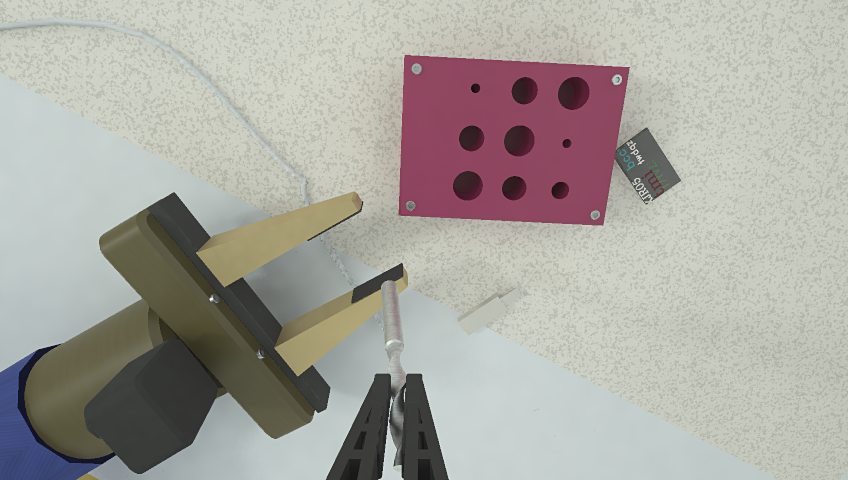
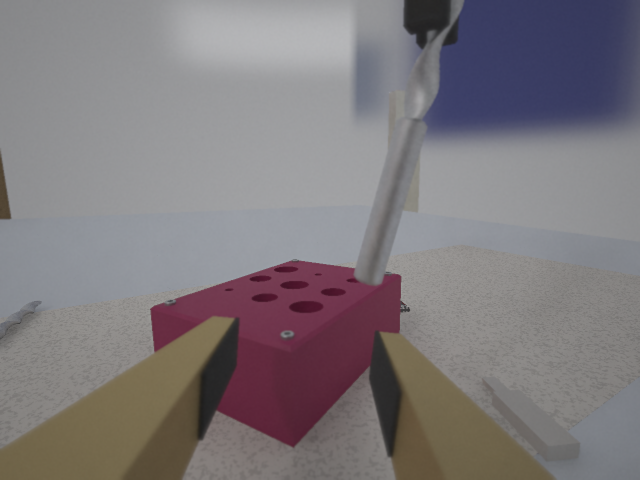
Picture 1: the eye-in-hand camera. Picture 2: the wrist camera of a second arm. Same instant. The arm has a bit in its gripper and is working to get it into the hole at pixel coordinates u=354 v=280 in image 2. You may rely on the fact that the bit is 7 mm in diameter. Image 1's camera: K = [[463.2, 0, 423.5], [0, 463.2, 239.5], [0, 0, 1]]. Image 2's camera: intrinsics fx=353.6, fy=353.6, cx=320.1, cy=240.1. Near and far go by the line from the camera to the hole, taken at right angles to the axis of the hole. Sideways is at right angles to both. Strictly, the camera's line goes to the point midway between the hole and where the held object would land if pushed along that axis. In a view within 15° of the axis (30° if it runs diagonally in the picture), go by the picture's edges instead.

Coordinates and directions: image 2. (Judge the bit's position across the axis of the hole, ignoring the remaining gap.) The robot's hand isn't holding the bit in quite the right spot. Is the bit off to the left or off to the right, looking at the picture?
It's off to the right.
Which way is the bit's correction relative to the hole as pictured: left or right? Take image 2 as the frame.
Left
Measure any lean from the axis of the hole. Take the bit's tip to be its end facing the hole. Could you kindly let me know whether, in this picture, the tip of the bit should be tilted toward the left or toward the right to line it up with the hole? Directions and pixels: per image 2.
The tip should be tilted toward the right.
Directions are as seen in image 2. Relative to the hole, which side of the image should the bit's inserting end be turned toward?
Right
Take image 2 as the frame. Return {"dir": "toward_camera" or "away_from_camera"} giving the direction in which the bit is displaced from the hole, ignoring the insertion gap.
{"dir": "toward_camera"}
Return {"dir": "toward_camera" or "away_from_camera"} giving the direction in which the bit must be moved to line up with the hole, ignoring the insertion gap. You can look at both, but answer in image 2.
{"dir": "away_from_camera"}
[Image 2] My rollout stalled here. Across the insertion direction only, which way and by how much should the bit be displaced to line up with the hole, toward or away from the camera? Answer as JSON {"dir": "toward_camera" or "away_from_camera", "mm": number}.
{"dir": "away_from_camera", "mm": 85.9}
